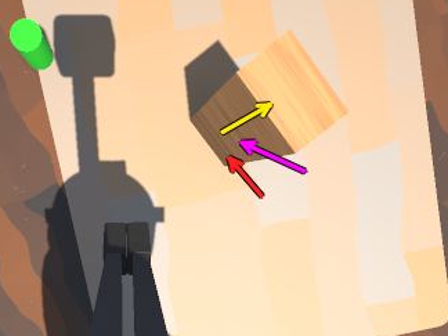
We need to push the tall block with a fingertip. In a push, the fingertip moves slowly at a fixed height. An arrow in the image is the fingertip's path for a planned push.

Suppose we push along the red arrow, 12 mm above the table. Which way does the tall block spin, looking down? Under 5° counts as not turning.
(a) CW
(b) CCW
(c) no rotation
a
